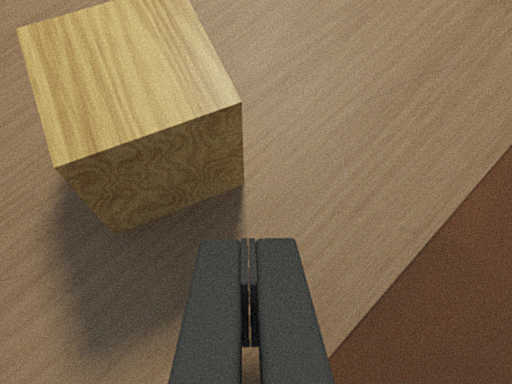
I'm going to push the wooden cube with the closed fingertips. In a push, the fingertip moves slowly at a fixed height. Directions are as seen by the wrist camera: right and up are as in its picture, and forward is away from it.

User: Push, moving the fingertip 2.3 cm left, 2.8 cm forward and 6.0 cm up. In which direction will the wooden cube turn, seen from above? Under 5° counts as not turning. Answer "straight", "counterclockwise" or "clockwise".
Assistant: counterclockwise

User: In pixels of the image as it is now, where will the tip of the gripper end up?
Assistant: (186, 85)

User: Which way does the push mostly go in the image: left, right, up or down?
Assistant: up

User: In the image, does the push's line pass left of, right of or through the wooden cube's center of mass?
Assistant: Right of it
